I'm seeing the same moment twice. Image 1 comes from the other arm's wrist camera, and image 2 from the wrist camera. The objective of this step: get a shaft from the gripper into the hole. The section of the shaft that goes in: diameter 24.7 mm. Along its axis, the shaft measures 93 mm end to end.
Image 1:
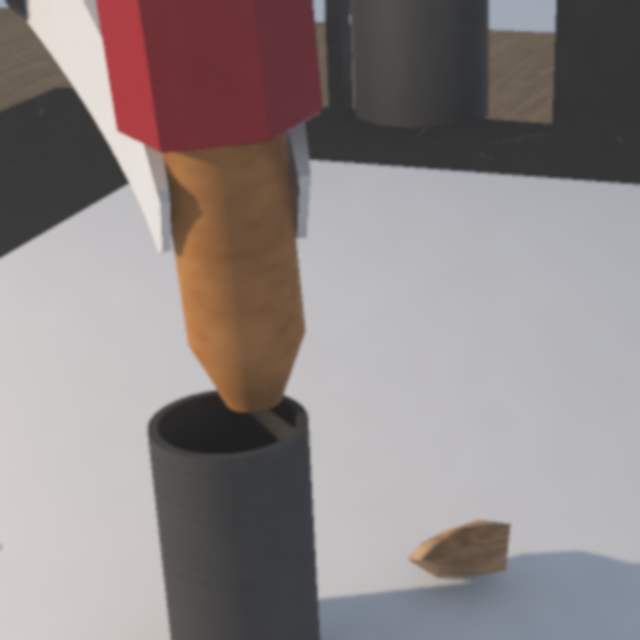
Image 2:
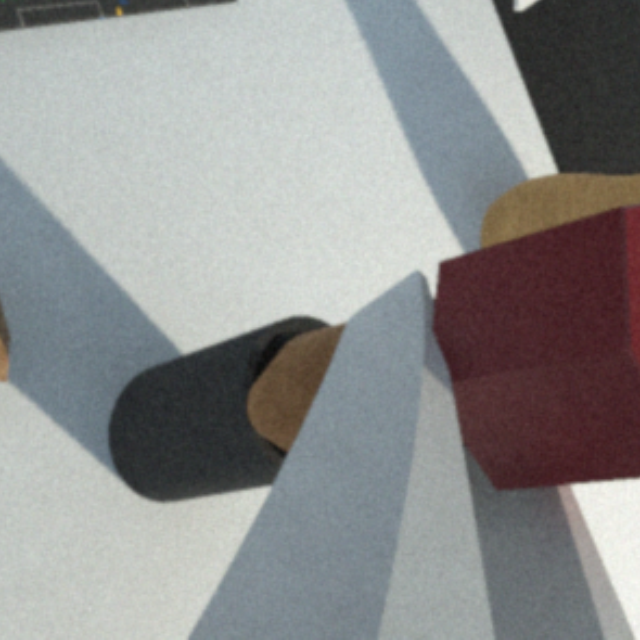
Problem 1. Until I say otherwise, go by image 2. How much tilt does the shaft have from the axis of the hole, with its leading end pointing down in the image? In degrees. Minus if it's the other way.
-2
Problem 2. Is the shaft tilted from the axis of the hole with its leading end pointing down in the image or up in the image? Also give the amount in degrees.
up, 2°
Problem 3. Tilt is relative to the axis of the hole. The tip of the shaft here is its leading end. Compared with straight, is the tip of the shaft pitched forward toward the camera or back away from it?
The tip is pitched forward toward the camera.
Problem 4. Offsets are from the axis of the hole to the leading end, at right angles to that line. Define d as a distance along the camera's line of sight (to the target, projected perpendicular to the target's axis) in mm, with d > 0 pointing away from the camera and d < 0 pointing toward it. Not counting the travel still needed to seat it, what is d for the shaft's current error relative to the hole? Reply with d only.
-10.8
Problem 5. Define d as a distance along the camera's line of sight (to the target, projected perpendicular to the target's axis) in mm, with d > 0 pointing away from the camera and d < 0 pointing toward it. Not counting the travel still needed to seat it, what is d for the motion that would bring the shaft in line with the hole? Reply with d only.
10.8
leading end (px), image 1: (254,399)
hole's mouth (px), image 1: (227,422)
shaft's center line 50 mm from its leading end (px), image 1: (225,170)
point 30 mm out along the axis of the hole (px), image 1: (216,285)
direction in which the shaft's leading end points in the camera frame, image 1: [0.11, 0.86, 0.50]
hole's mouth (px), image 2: (309,393)
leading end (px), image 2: (271,406)
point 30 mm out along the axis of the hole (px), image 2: (407,367)
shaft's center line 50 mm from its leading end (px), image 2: (457,368)
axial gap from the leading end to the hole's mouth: 0.4 mm
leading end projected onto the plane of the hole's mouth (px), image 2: (269,406)
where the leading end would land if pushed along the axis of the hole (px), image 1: (254,401)
